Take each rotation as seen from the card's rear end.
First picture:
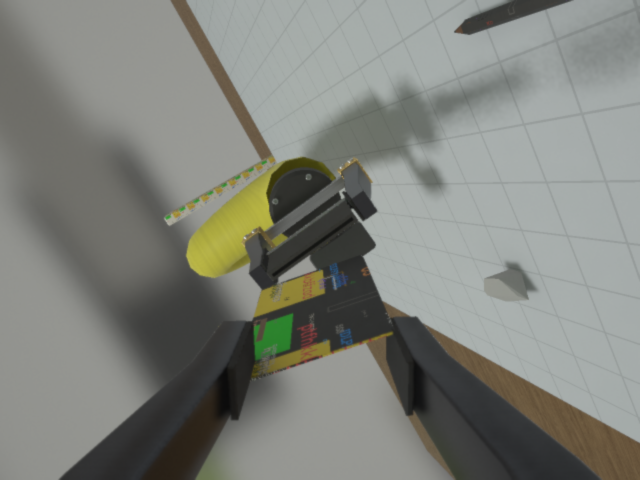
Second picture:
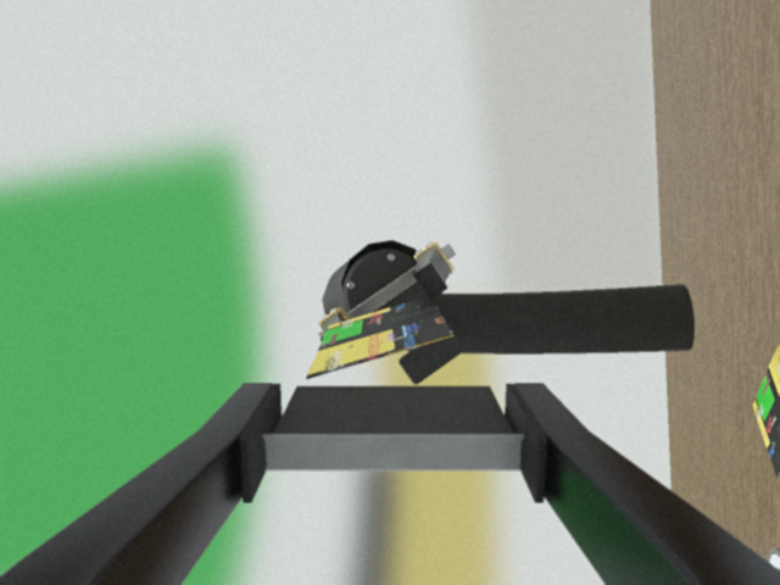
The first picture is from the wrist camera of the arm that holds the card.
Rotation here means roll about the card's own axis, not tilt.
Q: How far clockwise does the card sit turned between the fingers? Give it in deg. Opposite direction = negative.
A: -18
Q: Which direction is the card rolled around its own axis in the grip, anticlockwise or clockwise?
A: anticlockwise
